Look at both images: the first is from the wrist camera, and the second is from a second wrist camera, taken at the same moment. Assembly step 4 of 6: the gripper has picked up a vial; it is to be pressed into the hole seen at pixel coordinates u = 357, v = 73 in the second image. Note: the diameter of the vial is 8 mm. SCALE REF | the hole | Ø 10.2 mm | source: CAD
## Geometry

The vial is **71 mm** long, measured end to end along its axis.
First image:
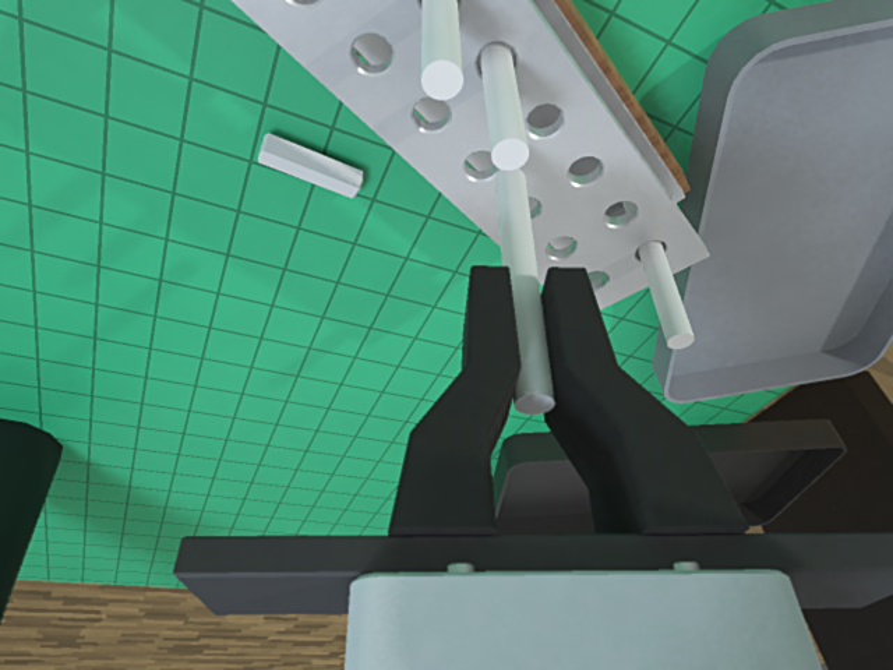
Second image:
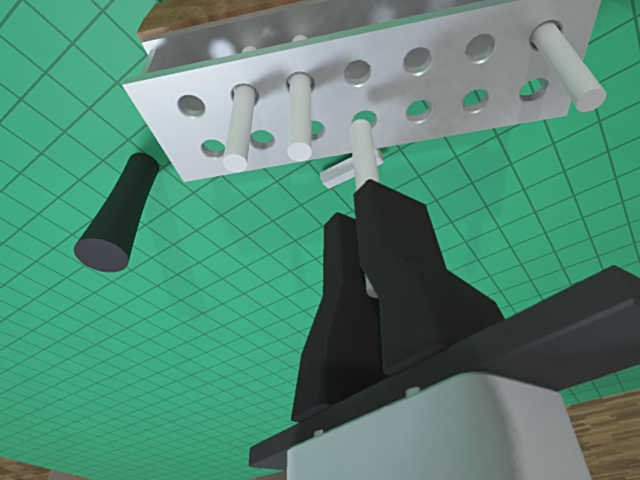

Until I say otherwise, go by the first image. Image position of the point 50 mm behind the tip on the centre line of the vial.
(525, 323)

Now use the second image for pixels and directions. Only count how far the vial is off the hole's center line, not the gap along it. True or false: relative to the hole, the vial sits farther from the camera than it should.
True

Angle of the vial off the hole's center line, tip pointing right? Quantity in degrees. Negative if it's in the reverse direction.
0

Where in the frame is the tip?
(360, 127)

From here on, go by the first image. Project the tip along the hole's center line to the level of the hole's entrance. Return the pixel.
(505, 142)

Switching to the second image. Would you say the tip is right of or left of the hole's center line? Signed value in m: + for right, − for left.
-0.0018

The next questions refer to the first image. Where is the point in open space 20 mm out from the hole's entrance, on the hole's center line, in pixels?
(554, 166)

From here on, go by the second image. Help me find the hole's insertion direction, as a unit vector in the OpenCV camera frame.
[-0.02, -0.79, 0.61]

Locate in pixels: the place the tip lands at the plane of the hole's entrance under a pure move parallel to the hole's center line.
(357, 102)

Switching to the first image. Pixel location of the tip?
(510, 177)

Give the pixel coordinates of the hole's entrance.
(544, 122)

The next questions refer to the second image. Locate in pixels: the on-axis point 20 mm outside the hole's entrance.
(362, 105)

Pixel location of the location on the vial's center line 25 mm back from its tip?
(366, 174)

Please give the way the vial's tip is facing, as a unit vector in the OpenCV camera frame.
[-0.03, -0.80, 0.60]

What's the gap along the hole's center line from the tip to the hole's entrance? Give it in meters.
0.0161 m

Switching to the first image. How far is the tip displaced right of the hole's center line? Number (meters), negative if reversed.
-0.0119

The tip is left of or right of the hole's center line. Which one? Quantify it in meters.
left, 0.0119 m
